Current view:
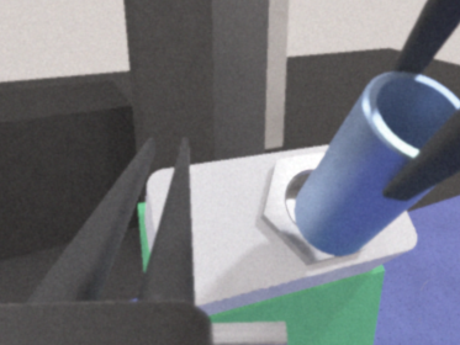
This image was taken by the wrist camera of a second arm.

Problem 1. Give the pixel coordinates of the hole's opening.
(320, 202)
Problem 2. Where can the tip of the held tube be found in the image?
(332, 216)
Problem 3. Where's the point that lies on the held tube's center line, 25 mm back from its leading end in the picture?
(354, 190)
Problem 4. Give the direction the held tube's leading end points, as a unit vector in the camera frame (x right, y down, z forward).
[-0.21, 0.57, 0.79]
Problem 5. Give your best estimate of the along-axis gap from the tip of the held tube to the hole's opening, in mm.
28.3
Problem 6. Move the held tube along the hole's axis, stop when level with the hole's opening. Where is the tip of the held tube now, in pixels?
(310, 235)
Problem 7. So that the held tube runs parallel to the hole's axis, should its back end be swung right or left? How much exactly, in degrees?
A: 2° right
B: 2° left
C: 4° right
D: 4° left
A
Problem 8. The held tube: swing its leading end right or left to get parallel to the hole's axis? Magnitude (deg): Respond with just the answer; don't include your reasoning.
2° left
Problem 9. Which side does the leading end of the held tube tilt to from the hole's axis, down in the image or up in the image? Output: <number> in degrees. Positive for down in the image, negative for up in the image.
+3
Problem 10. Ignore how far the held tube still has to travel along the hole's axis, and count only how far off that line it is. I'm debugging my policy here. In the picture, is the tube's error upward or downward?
Downward
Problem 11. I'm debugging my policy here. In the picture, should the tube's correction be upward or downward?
Upward
